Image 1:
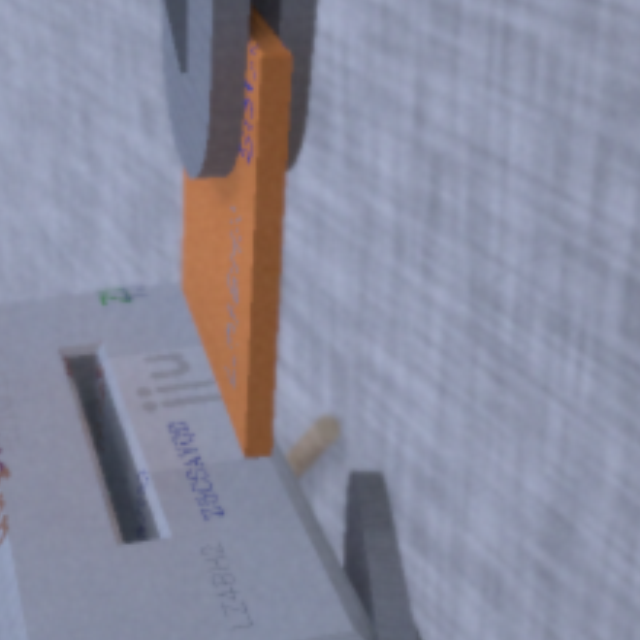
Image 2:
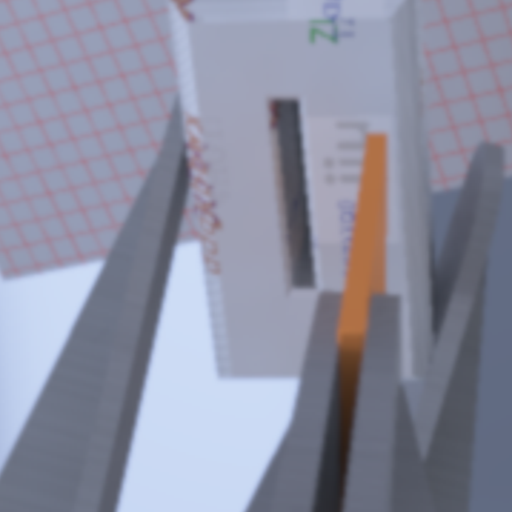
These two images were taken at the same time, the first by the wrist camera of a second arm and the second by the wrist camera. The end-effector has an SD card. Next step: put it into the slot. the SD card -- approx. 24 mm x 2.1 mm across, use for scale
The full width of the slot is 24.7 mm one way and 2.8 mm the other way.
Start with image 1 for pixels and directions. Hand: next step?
Turn the SD card 4° counterclockwise, as seen from its back end. Move the SD card 9 mm left and 2 mm towards the camera. Then push it straight in.
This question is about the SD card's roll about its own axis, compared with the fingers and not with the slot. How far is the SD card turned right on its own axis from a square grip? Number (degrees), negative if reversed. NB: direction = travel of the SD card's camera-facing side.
0
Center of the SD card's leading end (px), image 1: [222, 365]
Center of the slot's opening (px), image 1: [109, 432]
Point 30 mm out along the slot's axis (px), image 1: [105, 98]
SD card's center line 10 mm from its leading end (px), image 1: [225, 259]
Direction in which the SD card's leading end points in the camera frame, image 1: [0.00, 0.92, 0.39]
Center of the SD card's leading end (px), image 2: [377, 230]
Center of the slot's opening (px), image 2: [295, 200]
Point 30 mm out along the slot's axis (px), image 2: [252, 383]
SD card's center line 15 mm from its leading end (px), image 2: [366, 319]
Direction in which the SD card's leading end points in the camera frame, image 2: [0.10, -0.37, 0.92]
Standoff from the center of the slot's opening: 5 mm
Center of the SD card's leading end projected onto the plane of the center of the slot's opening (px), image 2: [380, 203]
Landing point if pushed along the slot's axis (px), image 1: [220, 419]
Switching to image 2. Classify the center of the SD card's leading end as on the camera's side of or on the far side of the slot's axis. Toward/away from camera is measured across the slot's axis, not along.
Camera's side
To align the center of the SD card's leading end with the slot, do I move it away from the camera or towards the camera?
Away
